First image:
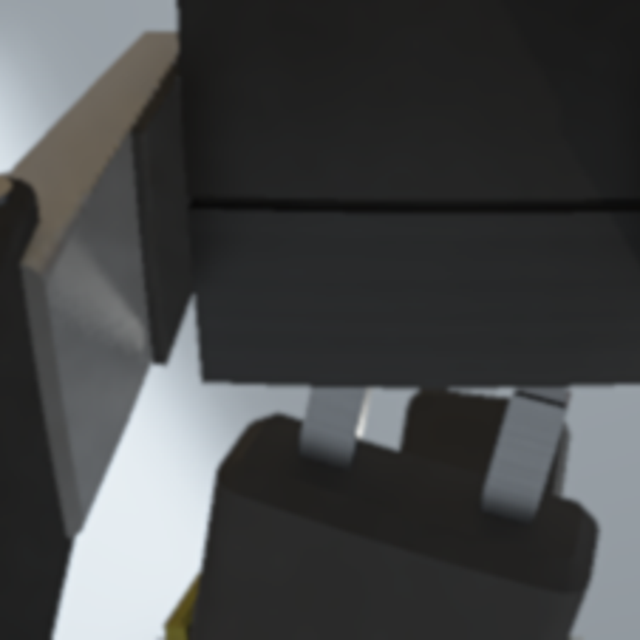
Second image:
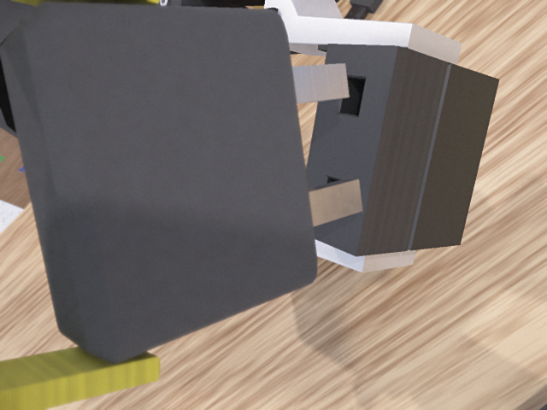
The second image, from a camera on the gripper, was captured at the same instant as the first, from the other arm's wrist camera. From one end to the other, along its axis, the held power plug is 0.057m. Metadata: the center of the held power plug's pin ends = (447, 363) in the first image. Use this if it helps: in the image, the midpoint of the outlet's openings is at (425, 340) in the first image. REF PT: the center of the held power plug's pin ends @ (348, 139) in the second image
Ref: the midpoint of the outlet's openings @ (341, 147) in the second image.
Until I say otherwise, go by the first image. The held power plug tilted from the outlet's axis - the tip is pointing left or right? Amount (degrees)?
11.8° right
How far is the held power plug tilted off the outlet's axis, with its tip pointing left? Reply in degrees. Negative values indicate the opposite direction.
-11.8
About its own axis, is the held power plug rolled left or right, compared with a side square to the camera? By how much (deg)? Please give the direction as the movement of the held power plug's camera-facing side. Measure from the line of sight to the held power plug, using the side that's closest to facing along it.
4.8° left
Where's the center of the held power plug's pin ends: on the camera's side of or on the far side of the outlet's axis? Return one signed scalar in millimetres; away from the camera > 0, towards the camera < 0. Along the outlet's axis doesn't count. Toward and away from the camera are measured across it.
+7.7
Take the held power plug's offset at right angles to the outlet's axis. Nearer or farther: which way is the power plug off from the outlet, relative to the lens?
Farther
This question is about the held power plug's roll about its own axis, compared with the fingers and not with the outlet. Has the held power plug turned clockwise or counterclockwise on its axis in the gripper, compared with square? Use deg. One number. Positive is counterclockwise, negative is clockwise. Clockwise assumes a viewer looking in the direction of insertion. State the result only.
-1.4
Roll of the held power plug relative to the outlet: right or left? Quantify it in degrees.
12.9° left
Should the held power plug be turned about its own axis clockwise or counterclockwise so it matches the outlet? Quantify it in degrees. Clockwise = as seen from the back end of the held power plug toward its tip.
12.9° clockwise
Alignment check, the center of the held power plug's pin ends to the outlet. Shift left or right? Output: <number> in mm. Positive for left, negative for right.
+2.3
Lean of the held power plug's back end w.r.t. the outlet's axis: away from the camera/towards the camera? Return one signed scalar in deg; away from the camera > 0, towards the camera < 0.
-0.1
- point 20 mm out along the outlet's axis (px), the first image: (425, 493)
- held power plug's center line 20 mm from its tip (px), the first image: (411, 500)
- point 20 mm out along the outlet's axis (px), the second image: (271, 140)
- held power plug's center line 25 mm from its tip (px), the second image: (245, 158)
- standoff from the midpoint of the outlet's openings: 7.3 mm
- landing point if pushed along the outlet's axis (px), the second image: (371, 141)
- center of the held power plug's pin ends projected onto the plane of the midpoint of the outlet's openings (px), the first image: (448, 306)
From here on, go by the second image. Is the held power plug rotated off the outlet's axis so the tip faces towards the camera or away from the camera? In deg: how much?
1.0° towards
